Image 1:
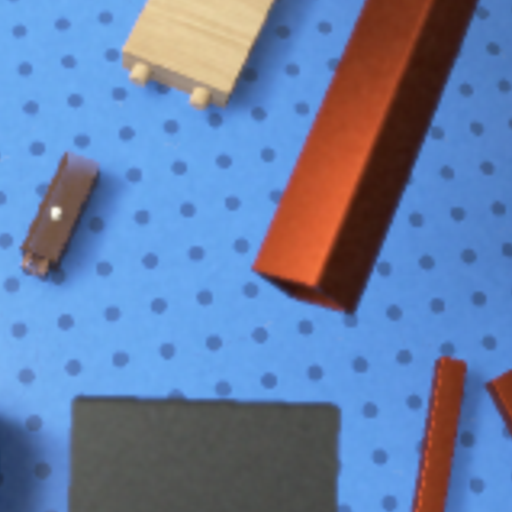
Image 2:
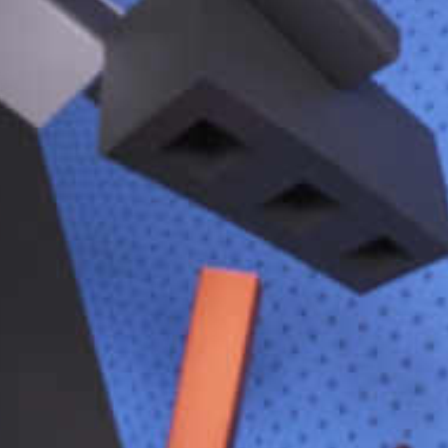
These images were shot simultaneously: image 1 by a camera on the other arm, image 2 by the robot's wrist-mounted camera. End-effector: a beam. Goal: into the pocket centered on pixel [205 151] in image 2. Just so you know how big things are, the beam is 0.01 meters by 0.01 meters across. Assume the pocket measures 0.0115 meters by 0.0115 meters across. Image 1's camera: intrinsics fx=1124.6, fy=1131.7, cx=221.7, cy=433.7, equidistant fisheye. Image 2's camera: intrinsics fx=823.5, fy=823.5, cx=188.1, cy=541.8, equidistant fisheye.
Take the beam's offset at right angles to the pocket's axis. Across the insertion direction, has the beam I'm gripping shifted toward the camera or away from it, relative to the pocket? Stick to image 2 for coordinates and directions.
It has shifted away from the camera.

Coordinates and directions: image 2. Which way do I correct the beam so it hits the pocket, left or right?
left

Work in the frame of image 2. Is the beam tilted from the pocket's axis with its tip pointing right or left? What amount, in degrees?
Right, 12.0°

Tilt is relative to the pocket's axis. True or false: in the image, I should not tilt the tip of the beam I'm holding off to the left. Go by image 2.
False

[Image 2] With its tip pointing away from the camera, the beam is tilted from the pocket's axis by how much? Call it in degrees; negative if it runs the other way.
-17.5
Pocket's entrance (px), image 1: (208, 399)
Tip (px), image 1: (303, 292)
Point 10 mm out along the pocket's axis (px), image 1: (212, 301)
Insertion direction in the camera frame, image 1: [-0.03, 1.00, 0.02]
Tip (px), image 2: (233, 279)
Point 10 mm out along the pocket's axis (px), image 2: (206, 199)
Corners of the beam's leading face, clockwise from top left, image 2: (199, 267), (259, 275), (264, 291), (209, 283)
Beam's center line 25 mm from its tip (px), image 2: (206, 422)
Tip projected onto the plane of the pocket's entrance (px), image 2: (230, 219)
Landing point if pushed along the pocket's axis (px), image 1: (299, 403)

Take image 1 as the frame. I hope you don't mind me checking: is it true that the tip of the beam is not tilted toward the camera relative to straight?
No

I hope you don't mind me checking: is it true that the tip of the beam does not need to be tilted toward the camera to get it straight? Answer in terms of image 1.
Yes
